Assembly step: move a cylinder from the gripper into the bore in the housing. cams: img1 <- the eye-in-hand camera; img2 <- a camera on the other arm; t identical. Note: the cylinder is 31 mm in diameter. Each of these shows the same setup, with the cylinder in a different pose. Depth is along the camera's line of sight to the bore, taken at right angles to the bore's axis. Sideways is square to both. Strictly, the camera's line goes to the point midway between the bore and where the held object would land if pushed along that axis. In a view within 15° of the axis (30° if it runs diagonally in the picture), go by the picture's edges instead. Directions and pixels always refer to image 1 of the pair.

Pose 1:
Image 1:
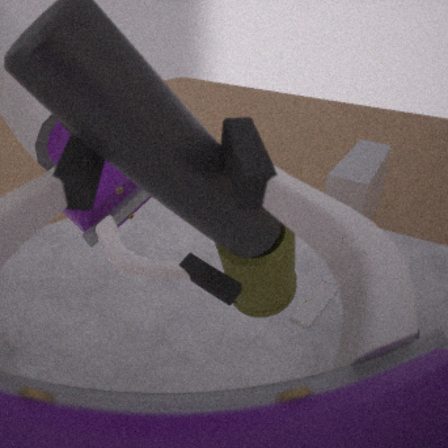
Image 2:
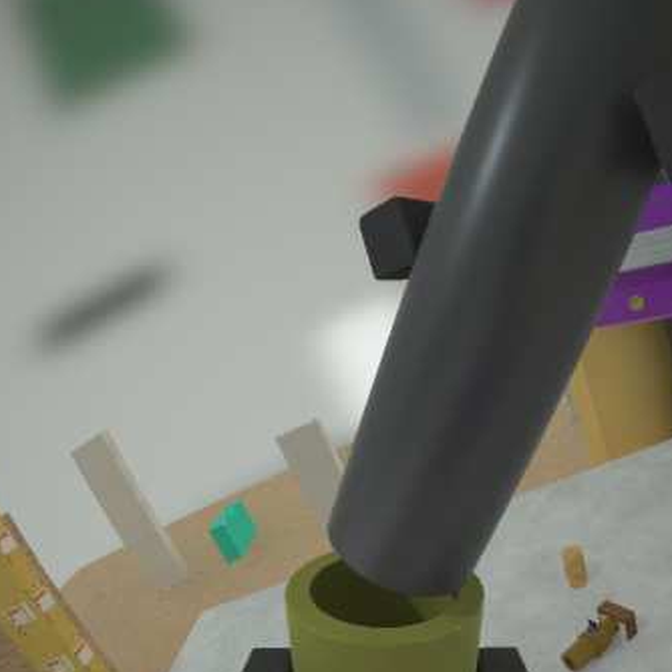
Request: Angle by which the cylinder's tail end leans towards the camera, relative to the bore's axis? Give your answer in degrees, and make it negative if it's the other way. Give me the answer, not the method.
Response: 8
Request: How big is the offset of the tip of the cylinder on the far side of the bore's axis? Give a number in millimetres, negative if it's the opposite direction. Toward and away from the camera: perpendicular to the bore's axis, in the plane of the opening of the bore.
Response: -3.1
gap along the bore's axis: 7.2 mm

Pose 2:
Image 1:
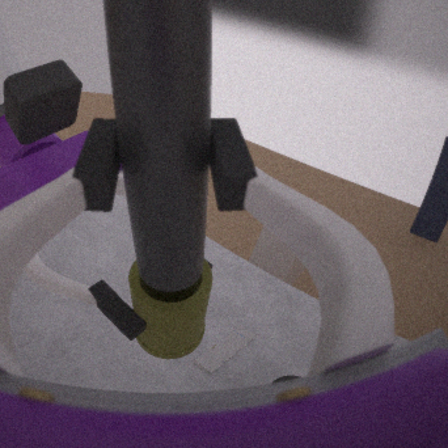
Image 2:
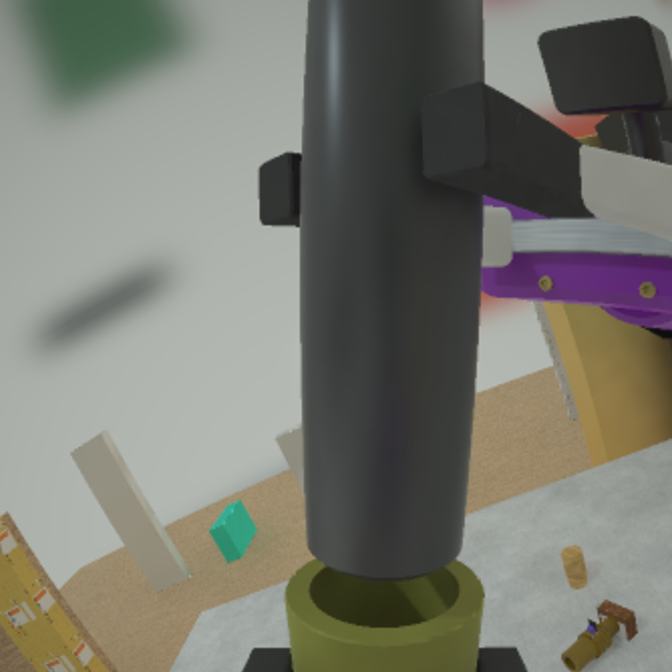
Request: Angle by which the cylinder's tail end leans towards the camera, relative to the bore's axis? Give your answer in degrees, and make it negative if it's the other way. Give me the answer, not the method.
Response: 0
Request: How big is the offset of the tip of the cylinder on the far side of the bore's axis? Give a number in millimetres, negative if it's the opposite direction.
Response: 0.1
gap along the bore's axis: 8.8 mm

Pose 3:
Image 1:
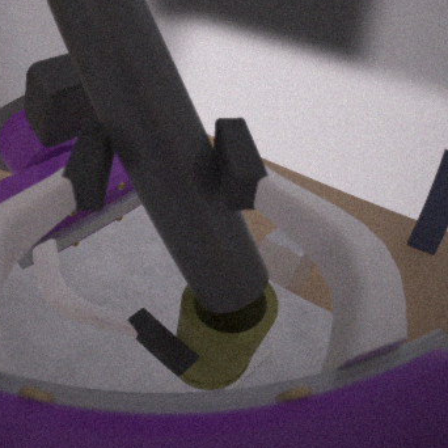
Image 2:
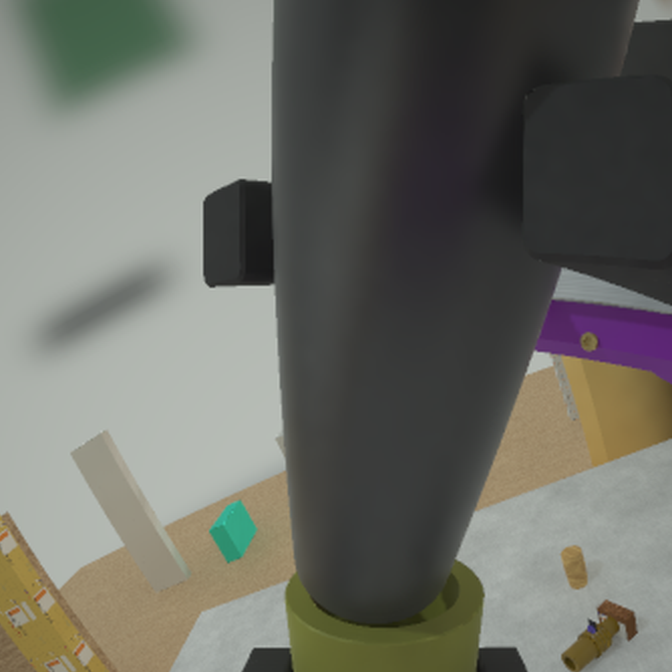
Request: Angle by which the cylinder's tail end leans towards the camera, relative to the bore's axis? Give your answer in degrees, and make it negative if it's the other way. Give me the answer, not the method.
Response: -7
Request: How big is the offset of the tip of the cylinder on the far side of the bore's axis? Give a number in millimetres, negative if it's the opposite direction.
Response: 2.8
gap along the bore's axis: 7.3 mm

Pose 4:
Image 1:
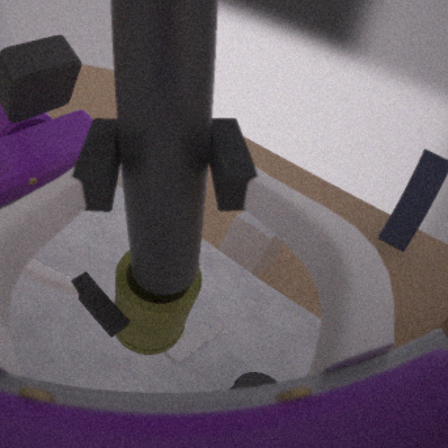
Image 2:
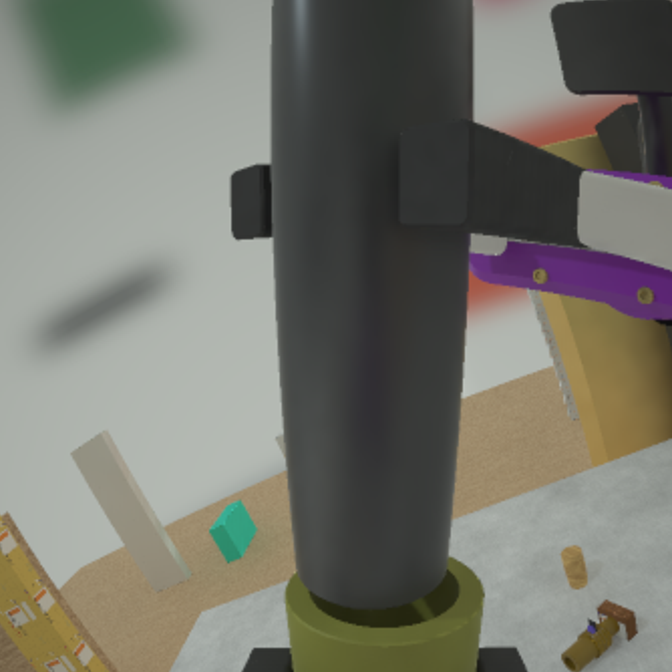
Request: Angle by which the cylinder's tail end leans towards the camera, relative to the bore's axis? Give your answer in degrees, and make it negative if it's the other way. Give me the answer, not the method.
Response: -4
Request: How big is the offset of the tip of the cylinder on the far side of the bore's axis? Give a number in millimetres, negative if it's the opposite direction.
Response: 1.8
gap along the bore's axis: 3.8 mm
